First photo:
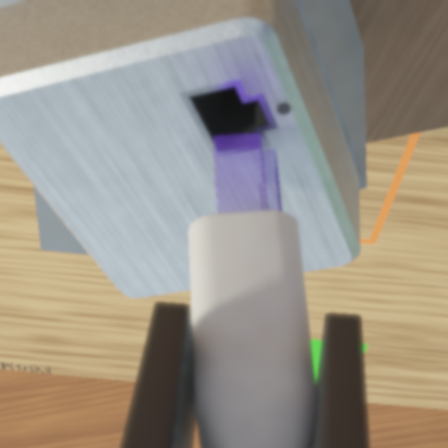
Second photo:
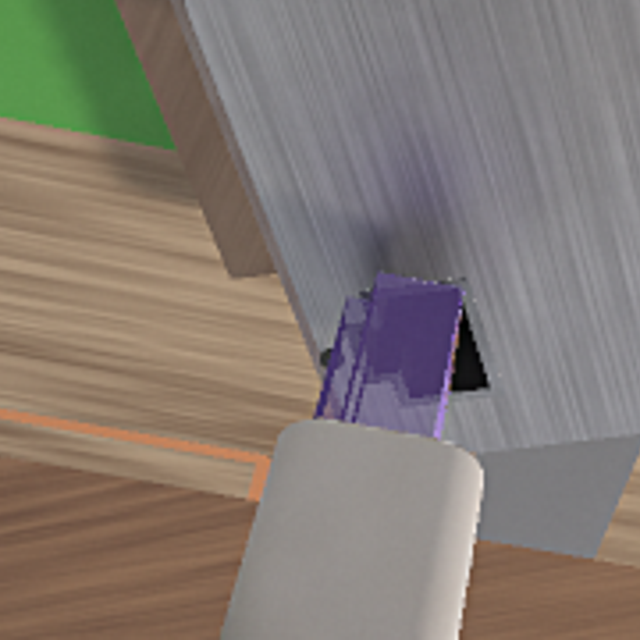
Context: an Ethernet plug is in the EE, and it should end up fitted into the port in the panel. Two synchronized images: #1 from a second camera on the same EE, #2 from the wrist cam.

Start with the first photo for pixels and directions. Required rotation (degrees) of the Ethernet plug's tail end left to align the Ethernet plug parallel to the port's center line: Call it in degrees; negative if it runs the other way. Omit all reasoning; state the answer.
6
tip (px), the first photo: (237, 162)
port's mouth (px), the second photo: (433, 344)
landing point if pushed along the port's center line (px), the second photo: (418, 297)
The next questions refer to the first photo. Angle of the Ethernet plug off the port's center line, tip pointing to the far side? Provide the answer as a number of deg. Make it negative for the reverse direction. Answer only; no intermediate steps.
1
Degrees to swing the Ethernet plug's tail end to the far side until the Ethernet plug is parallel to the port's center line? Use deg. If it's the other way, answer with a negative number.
1
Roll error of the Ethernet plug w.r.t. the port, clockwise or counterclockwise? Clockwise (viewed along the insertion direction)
clockwise
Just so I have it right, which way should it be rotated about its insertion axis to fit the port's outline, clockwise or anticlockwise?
Anticlockwise
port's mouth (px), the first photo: (226, 120)
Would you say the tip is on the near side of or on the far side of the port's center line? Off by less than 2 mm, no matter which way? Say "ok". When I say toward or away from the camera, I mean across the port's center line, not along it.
far side
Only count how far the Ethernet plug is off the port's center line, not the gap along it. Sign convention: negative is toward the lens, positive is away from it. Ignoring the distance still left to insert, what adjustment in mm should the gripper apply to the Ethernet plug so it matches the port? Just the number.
-5
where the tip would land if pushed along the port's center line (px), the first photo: (238, 145)
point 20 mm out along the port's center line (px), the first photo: (218, 235)
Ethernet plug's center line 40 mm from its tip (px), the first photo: (255, 409)
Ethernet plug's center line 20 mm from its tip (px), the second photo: (362, 558)
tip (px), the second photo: (415, 328)
